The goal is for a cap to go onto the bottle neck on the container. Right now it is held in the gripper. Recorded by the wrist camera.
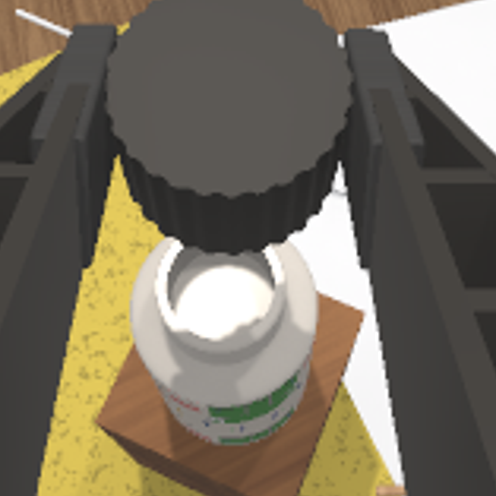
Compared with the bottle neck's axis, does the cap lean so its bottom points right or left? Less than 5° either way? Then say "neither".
neither
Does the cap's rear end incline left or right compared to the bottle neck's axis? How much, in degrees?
1° right
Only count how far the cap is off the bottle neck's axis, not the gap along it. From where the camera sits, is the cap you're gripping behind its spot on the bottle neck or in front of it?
Behind
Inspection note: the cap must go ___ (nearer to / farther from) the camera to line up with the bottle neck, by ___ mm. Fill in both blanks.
Nearer to, 4.0 mm
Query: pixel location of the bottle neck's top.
(220, 284)
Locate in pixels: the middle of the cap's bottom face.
(230, 151)
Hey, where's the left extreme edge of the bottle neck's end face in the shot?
(156, 293)
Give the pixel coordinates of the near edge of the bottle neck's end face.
(228, 348)
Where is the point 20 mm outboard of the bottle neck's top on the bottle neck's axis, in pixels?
(215, 257)
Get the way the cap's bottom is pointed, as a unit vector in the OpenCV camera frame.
[-0.02, 0.51, 0.86]
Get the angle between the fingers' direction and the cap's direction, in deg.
55
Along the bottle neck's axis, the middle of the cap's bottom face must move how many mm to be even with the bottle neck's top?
Hard to tell at this size: about 59 to 83 mm. A closer look would help.
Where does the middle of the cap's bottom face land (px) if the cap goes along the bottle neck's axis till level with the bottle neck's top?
(241, 263)
